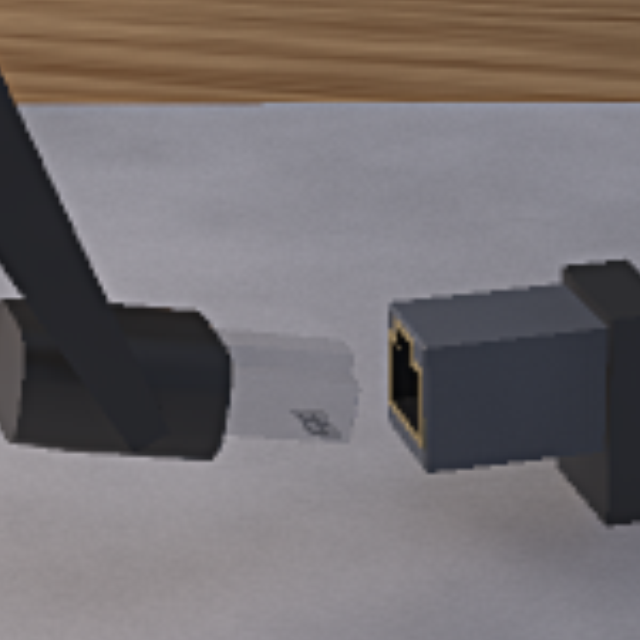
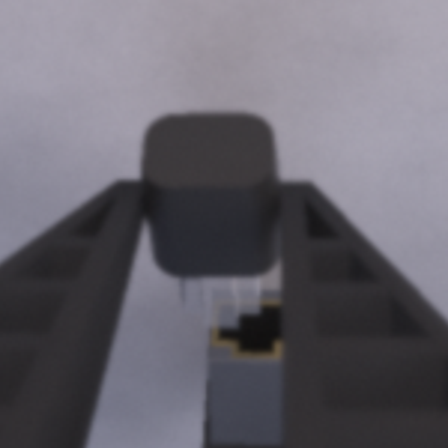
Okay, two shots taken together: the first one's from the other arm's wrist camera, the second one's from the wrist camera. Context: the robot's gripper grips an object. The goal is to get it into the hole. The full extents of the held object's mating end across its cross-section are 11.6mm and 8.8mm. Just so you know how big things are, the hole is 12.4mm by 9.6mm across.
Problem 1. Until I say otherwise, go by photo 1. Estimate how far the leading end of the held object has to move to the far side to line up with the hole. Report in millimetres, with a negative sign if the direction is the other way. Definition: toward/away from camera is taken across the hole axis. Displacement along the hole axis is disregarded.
5.6
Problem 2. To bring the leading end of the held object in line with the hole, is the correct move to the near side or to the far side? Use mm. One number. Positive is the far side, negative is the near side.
5.6
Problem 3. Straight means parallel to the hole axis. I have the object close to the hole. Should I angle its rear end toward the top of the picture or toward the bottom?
Bottom
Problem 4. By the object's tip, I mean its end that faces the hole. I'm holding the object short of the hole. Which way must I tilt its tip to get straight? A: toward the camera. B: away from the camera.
A
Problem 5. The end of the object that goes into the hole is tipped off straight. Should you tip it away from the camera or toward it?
toward
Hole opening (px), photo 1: [405, 387]
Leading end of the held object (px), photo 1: [341, 396]
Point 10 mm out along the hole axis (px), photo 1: [318, 398]
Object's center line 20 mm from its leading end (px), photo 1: [163, 382]
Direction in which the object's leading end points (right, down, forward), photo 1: [0.94, 0.00, 0.34]
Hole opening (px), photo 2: [257, 323]
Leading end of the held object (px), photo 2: [222, 294]
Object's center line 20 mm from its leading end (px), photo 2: [215, 221]
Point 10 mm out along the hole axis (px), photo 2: [256, 279]
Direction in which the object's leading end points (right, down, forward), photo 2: [0.04, 0.71, 0.70]
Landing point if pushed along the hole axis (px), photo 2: [223, 332]
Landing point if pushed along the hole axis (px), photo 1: [418, 387]
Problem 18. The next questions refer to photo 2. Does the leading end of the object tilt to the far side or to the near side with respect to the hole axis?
Far side
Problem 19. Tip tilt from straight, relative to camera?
11° away from the camera.
